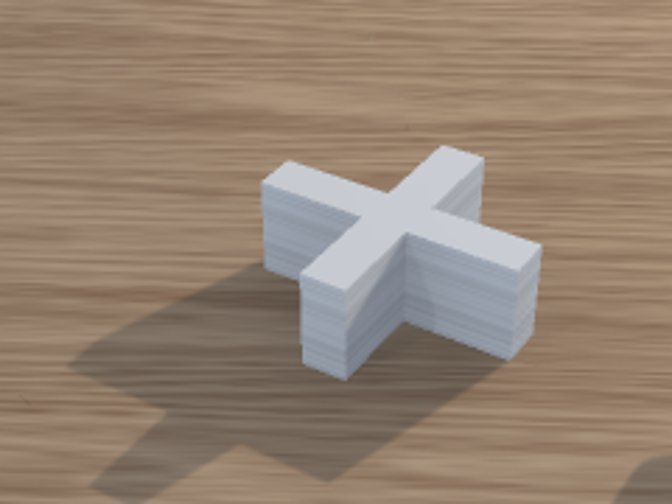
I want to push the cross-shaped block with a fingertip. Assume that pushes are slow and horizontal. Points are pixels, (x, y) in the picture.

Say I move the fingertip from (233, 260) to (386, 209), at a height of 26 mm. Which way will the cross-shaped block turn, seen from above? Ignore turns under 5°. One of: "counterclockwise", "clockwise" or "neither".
clockwise
